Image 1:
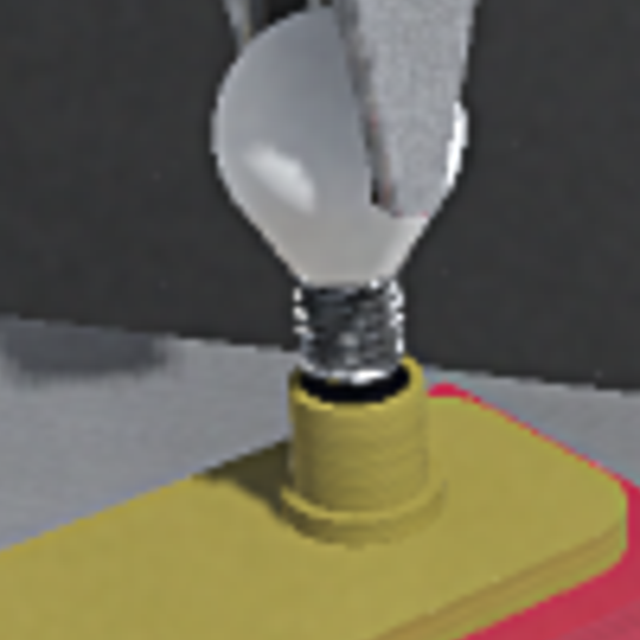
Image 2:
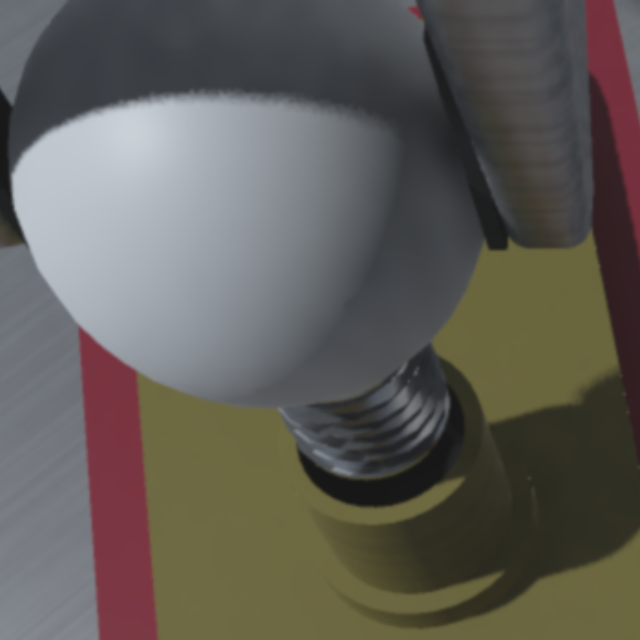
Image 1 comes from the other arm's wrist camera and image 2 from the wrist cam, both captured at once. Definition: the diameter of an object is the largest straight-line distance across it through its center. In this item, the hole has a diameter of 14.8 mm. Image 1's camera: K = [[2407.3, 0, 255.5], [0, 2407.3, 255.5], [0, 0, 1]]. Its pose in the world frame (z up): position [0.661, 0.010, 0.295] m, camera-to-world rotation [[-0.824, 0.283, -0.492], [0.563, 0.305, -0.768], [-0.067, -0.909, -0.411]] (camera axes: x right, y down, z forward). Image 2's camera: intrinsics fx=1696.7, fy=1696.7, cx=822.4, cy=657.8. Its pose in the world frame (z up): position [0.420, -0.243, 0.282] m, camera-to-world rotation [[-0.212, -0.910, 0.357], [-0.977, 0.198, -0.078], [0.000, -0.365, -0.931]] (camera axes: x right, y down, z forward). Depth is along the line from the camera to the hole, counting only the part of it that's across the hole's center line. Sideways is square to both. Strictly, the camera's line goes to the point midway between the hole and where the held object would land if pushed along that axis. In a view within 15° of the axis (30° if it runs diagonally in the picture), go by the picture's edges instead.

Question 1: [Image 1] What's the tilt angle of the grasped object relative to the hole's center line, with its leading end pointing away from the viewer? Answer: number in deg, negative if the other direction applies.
0

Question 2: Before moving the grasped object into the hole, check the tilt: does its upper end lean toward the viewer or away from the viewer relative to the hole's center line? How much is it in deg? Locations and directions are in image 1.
0°

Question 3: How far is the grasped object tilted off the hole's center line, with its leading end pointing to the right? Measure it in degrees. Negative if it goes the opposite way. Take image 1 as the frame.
0
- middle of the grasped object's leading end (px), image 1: [351, 360]
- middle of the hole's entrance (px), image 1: [355, 379]
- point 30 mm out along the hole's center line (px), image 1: [343, 168]
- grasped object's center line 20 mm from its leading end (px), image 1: [343, 220]
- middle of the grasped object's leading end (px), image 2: [372, 412]
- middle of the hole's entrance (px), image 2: [380, 432]
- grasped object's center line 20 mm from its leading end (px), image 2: [308, 280]
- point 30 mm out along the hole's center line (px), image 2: [279, 228]
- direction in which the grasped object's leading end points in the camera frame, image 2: [0.00, 0.37, 0.93]
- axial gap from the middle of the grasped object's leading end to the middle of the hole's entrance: 2.9 mm
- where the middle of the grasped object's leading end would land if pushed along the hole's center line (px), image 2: [381, 429]
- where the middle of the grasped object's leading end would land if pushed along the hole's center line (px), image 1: [353, 380]

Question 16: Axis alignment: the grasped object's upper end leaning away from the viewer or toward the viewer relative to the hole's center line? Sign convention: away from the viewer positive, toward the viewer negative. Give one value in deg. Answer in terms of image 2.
0
